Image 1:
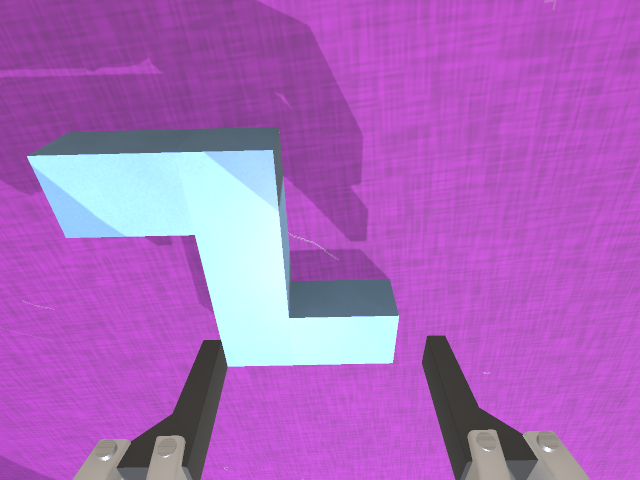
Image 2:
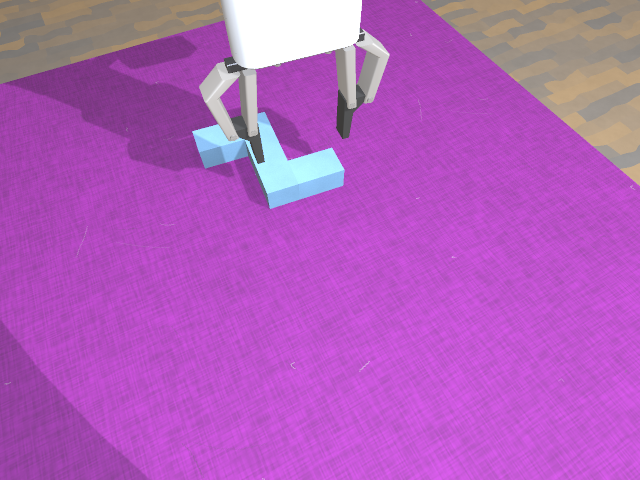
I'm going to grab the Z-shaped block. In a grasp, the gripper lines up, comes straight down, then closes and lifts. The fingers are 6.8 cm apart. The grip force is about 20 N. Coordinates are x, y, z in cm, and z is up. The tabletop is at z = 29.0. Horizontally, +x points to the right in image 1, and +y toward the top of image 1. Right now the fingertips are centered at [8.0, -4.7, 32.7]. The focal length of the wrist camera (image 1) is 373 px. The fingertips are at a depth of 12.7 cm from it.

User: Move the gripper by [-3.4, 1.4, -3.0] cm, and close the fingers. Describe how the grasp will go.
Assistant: It's held firmly, and lifts cleanly.
